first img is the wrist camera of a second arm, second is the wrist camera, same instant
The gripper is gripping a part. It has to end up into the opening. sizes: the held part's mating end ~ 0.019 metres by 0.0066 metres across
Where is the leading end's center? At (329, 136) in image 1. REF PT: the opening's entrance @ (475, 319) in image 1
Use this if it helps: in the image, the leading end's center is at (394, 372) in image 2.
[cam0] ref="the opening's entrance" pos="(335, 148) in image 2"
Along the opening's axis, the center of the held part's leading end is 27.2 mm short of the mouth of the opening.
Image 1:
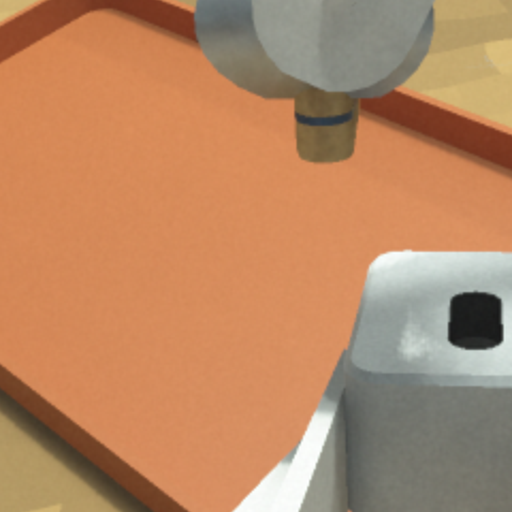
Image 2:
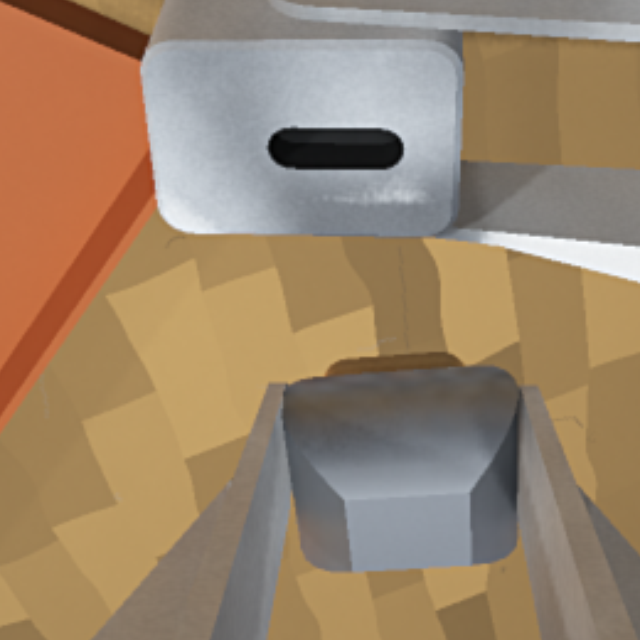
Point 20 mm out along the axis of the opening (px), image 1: (476, 174)
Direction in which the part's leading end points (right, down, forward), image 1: [0.03, 0.92, 0.39]
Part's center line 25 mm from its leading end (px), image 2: (408, 519)
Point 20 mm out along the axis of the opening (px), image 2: (325, 233)
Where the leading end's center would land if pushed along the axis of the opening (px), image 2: (399, 247)
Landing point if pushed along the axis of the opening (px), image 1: (336, 345)
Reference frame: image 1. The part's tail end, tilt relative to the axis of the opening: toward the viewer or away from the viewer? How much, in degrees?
Toward, 5°
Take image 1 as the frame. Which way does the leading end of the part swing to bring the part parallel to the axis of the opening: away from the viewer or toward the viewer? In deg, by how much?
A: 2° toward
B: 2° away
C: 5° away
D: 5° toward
D
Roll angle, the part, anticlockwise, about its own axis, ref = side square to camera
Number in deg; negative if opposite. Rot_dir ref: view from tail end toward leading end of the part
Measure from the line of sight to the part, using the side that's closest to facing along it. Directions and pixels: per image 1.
-5
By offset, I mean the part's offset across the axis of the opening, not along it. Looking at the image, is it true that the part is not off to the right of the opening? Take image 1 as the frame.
Yes
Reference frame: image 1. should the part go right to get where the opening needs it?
yes
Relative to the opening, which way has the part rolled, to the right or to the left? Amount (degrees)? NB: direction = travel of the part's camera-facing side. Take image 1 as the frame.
Right, 3°
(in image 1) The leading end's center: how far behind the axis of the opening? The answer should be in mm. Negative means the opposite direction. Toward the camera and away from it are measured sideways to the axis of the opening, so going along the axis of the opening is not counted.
-7.9
